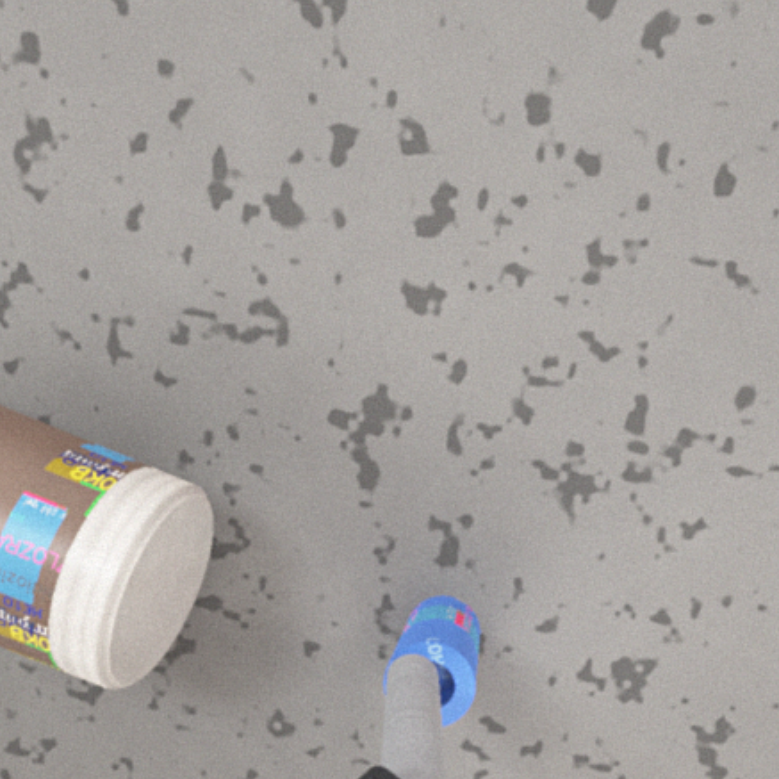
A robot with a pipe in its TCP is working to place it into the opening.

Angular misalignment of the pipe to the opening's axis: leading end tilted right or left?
Left
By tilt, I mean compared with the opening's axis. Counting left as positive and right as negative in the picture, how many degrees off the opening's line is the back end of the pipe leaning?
-8.0°
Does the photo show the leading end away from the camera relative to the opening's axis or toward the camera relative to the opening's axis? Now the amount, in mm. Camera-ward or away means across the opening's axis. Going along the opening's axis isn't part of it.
Toward, 1.7 mm
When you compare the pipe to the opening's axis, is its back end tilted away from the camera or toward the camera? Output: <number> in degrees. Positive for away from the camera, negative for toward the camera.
+3.5
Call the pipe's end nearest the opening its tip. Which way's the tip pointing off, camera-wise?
Toward the camera.
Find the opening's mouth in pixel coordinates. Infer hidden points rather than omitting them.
[429, 685]
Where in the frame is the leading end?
[412, 677]
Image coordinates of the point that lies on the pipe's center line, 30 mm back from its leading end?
[413, 746]
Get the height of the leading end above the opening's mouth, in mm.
2.5 mm
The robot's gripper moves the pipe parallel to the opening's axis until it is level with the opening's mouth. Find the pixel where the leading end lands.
[413, 673]
